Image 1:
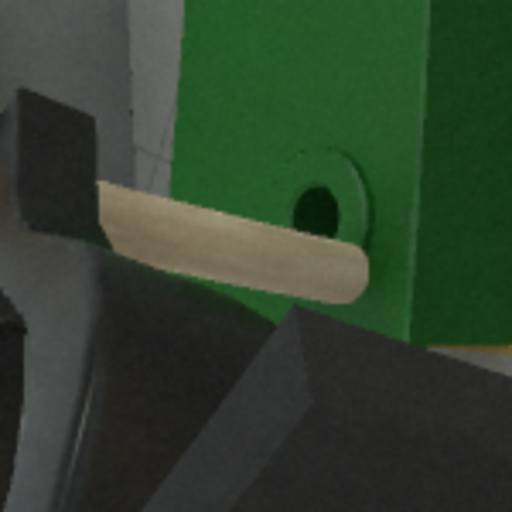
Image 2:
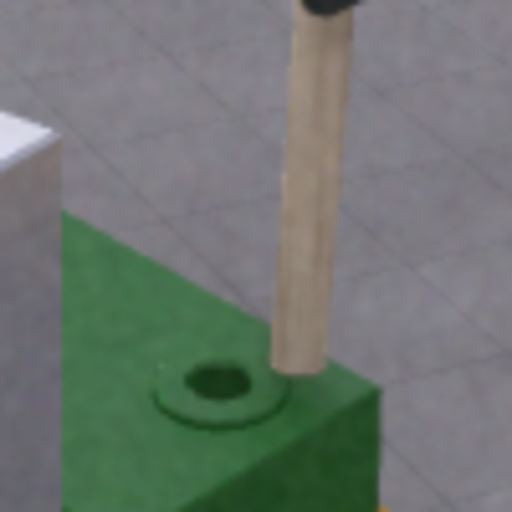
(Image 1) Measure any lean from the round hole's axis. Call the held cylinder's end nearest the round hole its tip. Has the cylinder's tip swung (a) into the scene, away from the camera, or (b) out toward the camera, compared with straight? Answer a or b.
a

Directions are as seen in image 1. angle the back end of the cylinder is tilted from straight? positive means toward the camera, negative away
+11.4°

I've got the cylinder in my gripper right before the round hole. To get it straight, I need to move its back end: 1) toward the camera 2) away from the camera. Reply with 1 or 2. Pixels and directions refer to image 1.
2

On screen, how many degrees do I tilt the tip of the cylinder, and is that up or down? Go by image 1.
5.8°, up

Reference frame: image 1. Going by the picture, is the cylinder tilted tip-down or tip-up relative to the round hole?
tip-down

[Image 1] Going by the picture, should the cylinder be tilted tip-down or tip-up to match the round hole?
tip-up

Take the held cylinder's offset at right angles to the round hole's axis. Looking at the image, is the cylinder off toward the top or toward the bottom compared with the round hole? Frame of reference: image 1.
It's off toward the bottom of the image.

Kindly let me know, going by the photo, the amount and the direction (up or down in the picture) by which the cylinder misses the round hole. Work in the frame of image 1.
Down, 6 mm

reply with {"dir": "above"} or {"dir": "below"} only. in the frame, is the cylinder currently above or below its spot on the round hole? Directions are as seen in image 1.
{"dir": "below"}

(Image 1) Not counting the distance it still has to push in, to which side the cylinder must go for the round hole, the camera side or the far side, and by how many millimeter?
To the far side, 8 mm.
